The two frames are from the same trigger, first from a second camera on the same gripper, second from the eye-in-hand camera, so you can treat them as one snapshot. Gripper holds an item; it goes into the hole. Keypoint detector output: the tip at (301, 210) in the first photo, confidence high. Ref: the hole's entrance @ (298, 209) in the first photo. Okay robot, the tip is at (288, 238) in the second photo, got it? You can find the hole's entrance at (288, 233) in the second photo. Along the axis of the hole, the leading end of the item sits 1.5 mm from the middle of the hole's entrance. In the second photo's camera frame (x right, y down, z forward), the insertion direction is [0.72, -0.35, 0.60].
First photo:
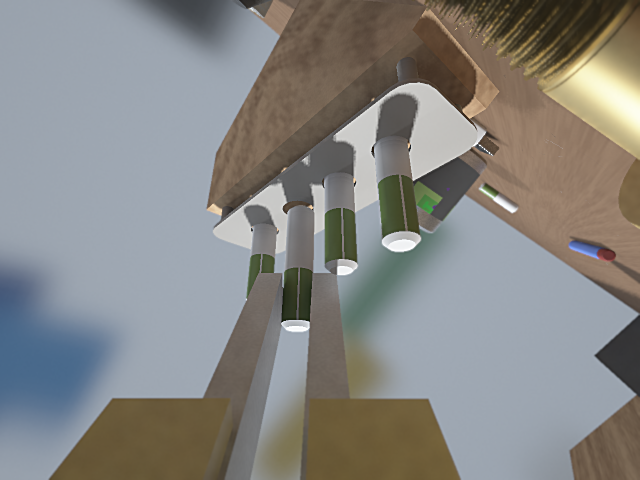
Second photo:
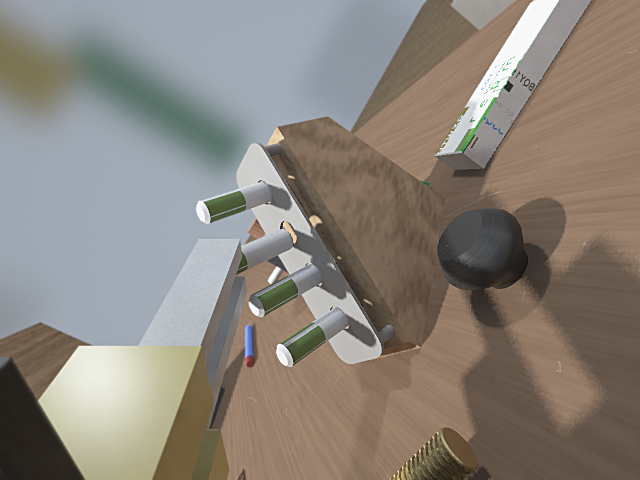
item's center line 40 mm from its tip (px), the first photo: (297, 318)
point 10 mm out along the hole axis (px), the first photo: (297, 233)
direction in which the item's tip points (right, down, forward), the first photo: [0.01, -0.88, 0.47]
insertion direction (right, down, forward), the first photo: [0.00, -0.89, 0.46]
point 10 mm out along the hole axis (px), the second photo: (270, 240)
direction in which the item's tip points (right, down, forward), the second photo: [0.71, -0.35, 0.61]
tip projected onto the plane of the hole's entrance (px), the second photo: (290, 237)
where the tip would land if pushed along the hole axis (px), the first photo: (301, 206)
